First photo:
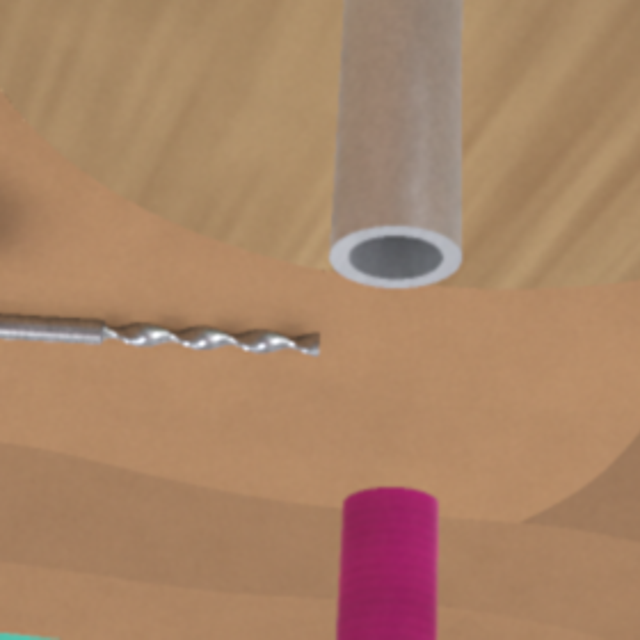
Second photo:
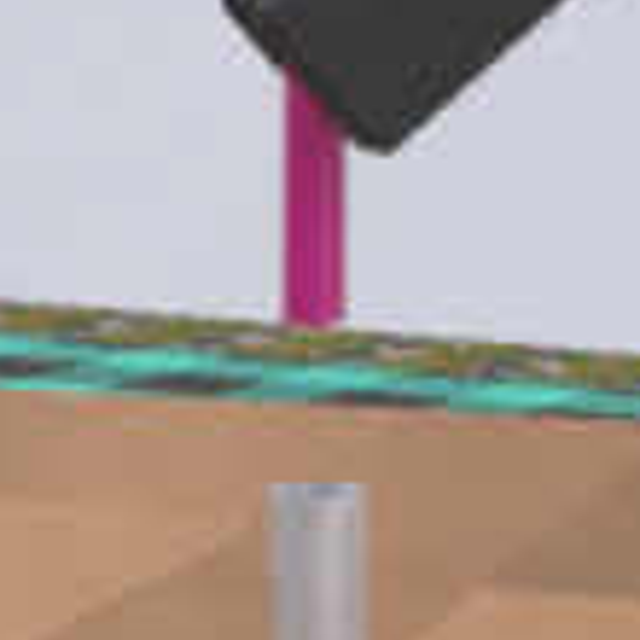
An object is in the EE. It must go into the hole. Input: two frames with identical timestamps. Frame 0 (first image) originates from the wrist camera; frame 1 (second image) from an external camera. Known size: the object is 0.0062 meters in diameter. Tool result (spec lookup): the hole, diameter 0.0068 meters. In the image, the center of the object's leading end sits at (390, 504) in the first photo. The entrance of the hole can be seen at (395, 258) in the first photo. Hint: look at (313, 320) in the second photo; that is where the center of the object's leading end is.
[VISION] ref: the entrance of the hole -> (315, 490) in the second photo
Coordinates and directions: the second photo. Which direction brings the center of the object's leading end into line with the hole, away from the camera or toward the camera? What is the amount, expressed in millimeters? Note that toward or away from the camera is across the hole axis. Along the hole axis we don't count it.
Away, 0.1 mm
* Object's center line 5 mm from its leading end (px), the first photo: (388, 586)
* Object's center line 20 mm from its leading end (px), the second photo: (314, 120)
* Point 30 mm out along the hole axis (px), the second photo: (315, 191)
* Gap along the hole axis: 17.1 mm
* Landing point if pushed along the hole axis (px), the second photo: (314, 490)
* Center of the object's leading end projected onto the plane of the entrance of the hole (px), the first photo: (397, 259)
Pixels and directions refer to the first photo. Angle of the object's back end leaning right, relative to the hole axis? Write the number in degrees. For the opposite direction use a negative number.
0
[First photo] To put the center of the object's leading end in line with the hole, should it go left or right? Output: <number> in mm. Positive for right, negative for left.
-0.1
